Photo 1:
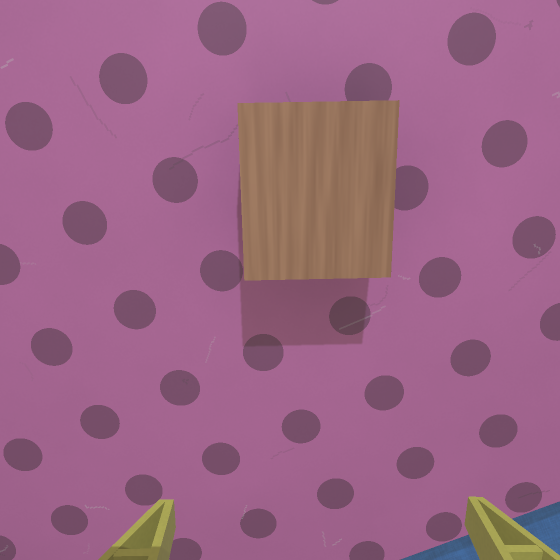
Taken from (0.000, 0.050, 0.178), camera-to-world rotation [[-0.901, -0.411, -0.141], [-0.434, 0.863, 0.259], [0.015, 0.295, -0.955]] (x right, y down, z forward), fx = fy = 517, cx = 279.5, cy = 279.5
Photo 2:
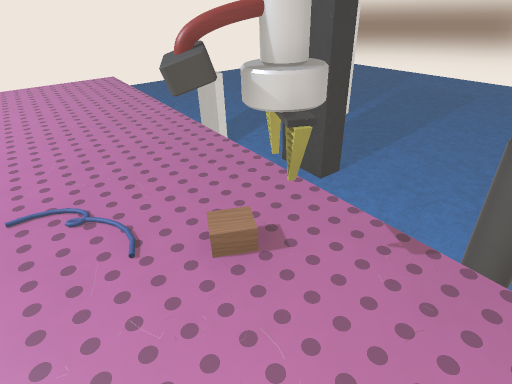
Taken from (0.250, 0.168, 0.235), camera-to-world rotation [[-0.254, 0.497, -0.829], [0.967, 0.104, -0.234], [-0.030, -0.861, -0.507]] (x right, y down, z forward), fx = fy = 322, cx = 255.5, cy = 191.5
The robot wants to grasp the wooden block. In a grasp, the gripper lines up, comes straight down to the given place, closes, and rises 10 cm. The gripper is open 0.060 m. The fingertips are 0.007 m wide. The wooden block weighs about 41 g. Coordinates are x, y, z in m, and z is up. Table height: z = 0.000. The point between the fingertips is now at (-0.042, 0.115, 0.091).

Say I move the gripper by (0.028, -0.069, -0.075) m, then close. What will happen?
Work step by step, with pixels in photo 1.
Open fingertips: (220, 130) and (418, 130)
Their height above the table: 0.016 m
Way in: clear.
The fingers overlap it by 0.015 m from their tips.
Width at the pads: 0.043 m
Once gripped, the pads press on it head-on.
Weight: about 41 g
Center of mass: (313, 188), 0.017 m horizontally from the middle of where it's gripped
The pads can hold that.
Answer: It's held firmly, and lifts cleanly.
